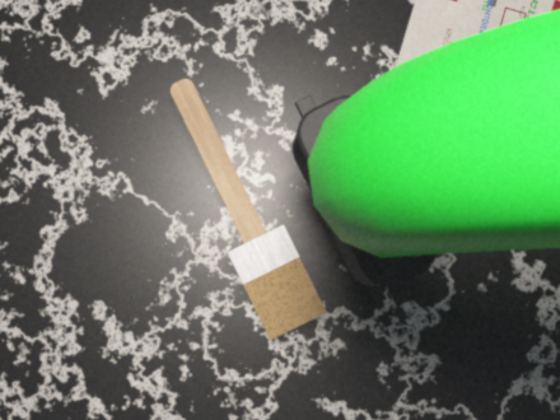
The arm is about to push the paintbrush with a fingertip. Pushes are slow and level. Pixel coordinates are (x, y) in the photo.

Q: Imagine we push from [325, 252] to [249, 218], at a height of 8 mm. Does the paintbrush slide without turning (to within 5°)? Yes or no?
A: Yes
